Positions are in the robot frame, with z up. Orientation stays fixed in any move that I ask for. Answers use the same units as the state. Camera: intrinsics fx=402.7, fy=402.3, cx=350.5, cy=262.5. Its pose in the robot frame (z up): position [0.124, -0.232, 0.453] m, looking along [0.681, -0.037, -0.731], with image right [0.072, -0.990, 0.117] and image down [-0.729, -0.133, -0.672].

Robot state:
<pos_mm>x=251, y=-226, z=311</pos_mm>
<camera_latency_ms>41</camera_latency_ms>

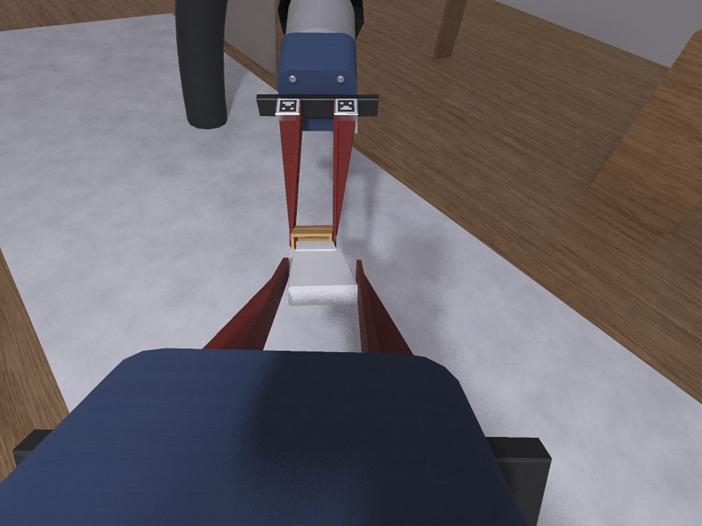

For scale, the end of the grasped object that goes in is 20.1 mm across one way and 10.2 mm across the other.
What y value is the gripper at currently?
-226 mm
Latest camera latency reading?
41 ms
